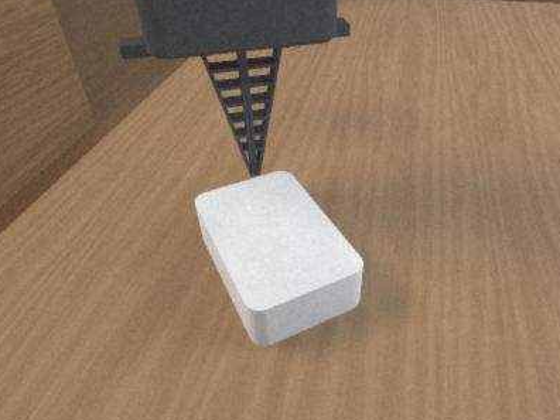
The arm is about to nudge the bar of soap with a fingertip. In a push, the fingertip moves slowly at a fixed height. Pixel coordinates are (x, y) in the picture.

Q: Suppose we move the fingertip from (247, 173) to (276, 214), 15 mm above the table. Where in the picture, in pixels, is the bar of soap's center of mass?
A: (273, 247)

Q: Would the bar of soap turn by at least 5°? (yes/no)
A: yes
